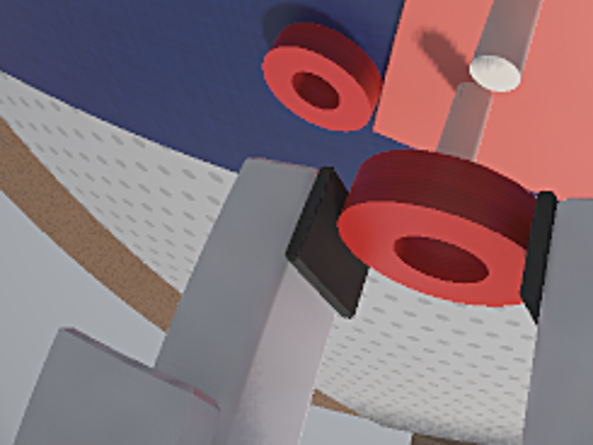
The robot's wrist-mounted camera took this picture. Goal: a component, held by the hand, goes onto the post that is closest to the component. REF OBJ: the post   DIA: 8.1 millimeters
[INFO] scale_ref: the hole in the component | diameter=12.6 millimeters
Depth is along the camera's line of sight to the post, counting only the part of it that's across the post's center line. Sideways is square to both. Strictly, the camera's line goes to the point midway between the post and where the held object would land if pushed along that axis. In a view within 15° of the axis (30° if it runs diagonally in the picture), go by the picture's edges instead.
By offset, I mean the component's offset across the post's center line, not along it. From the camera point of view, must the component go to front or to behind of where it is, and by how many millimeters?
To front, 1.9 mm

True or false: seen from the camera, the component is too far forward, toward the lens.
False

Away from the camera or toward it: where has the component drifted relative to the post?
Away from it
